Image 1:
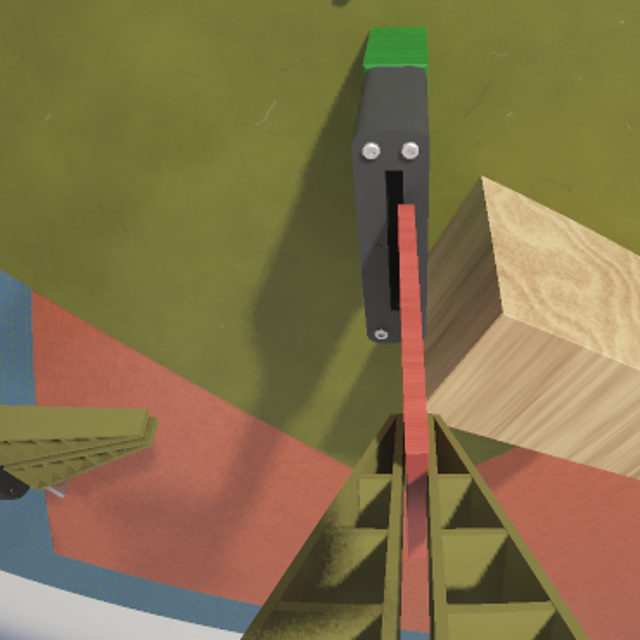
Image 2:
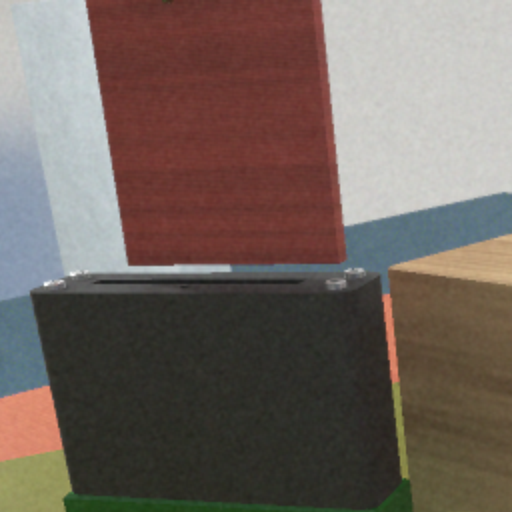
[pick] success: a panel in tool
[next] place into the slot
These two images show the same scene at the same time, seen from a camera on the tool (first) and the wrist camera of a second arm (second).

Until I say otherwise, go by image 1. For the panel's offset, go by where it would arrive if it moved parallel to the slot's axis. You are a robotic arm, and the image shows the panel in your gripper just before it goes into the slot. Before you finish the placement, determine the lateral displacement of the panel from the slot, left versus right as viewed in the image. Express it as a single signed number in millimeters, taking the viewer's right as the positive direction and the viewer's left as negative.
+3 mm

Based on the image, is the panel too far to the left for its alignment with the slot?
No

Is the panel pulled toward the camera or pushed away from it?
pushed

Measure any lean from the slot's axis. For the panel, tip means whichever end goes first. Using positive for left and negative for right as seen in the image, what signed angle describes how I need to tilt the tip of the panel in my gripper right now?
-2°
